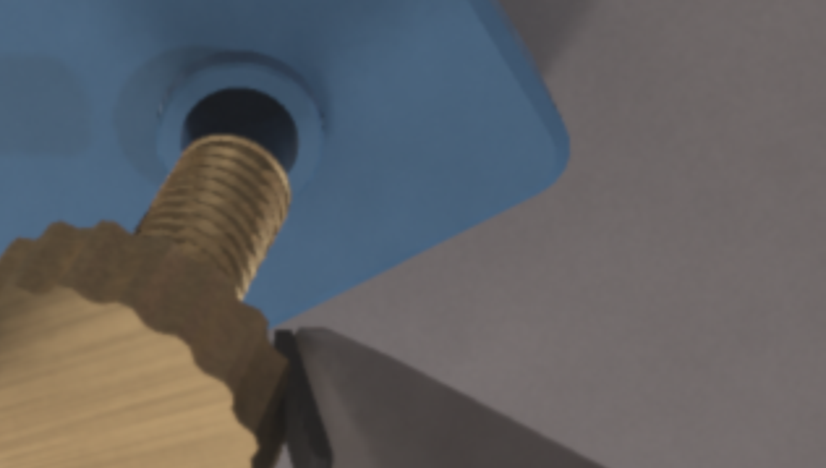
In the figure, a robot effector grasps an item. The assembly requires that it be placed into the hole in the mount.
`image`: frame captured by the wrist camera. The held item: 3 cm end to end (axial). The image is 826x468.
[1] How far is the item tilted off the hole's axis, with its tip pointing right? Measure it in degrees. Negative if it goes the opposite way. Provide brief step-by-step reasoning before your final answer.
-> Tip at x=235, y=182
30 mm back along its center line: x=92, y=427
If it were straight, that would be at x=228, y=380
The difference has a component of 136.1 px left
At about 15.27 px/mm, that's 136.1 / 15.27 = 8.9 mm
Its rear end leans asin(8.9 / 30) = 17° that way, so its tip points right
Final answer: 17
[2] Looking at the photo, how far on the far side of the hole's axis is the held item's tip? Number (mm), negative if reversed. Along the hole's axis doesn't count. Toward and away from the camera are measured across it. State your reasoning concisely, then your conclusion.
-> Tip at x=235, y=182, hole at x=239, y=142
Gap along the axis ≈ 8.2 mm
Pushed straight in, it lands at x=237, y=142
Its miss has a component of 0.4 px farther from the camera
Scale that way ≈ 10.52 px/mm
Offset = 0.4 / 10.52 = 0.0 mm
Final answer: 0.0
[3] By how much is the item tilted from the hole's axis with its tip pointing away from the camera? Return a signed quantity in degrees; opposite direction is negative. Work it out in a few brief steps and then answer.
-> Tip at x=235, y=182
30 mm back along its center line: x=92, y=427
If it were straight, that would be at x=228, y=380
The difference has a component of 72.1 px farther from the camera
At about 13.26 px/mm, that's 72.1 / 13.26 = 5.4 mm
Its rear end leans asin(5.4 / 30) = 10° that way, so its tip points closer to the camera
Final answer: -10
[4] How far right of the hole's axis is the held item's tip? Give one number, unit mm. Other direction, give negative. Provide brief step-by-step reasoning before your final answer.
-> Tip at x=235, y=182, hole at x=239, y=142
Gap along the axis ≈ 8.2 mm
Pushed straight in, it lands at x=237, y=142
Its miss has a component of 1.8 px left
Scale that way ≈ 11.5 px/mm
Offset = 1.8 / 11.5 = 0.2 mm
Final answer: -0.2
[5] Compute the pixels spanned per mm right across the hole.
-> 11.5
